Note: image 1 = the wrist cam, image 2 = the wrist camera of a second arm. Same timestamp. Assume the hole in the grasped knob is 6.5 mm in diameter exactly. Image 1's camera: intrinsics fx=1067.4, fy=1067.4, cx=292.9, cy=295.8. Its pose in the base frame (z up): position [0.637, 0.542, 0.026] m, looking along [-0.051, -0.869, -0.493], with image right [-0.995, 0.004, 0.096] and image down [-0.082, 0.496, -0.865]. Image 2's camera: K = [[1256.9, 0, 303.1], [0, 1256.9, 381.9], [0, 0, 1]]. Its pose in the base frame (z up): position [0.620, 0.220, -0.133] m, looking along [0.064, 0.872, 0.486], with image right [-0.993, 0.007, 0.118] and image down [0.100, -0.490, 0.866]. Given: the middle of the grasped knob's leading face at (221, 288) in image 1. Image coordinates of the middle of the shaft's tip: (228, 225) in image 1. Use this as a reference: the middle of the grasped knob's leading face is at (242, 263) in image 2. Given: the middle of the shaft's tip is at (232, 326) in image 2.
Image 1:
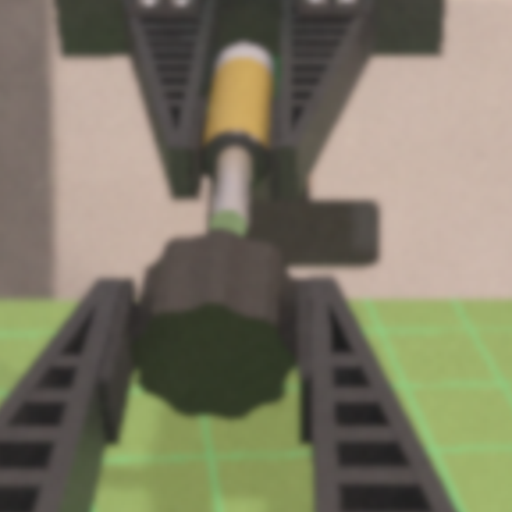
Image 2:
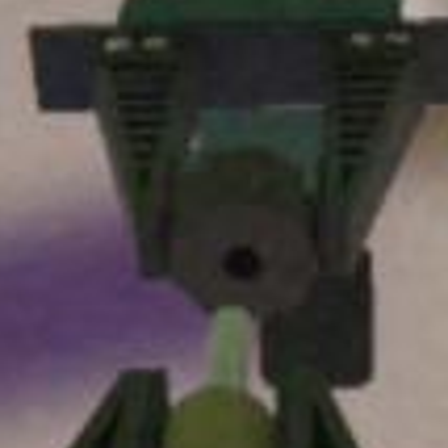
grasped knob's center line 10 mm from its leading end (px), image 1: (215, 333)
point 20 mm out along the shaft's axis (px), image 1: (221, 286)
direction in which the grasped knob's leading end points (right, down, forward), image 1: [0.03, -0.67, 0.74]
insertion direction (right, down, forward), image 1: [0.00, -0.53, 0.85]
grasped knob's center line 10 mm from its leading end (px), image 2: (243, 227)
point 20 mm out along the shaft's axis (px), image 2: (238, 262)
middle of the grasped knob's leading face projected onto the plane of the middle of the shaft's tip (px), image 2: (235, 343)
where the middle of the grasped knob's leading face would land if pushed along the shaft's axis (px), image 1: (229, 211)
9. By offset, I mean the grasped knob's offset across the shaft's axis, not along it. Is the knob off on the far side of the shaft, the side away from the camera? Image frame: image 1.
No
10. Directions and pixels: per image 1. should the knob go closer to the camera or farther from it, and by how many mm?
farther from the camera, 2.6 mm
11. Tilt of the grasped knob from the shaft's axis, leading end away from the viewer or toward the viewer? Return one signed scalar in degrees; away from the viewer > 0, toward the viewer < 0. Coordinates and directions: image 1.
-10
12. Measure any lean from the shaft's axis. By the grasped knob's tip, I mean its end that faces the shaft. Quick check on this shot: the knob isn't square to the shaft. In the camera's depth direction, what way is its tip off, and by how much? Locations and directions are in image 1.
Toward the camera, 10°
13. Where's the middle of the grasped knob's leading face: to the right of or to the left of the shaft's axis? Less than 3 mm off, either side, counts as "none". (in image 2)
none
